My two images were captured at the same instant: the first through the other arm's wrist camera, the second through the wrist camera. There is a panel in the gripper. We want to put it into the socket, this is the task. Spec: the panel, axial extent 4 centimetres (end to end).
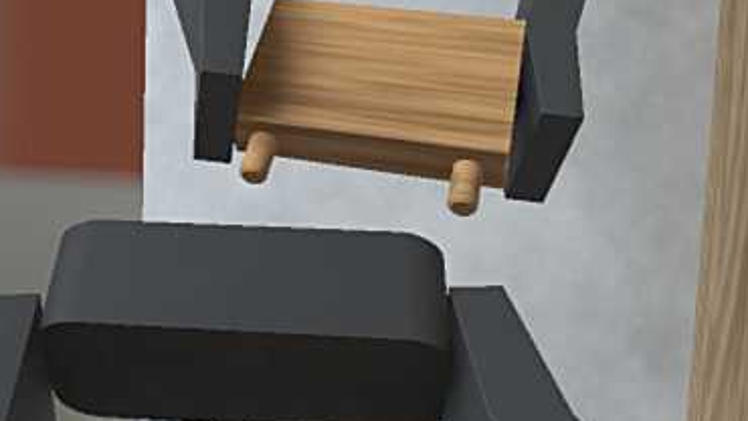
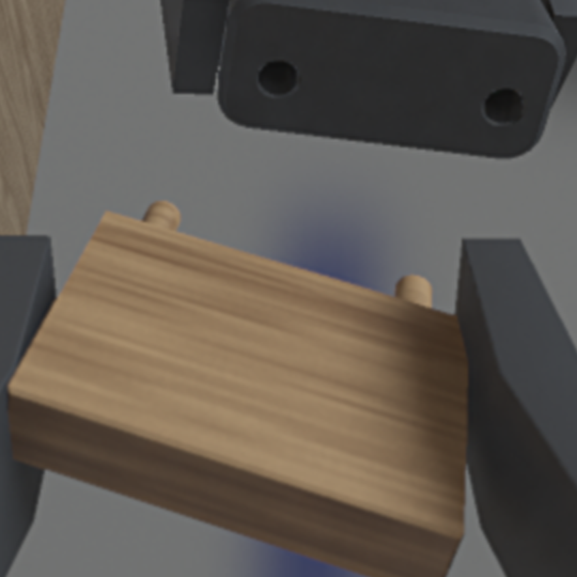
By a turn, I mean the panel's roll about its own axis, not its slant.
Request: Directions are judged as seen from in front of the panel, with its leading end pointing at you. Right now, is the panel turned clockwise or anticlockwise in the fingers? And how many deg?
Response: 12° anticlockwise
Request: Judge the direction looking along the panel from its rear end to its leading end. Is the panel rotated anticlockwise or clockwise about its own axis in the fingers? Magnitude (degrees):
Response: 12° clockwise
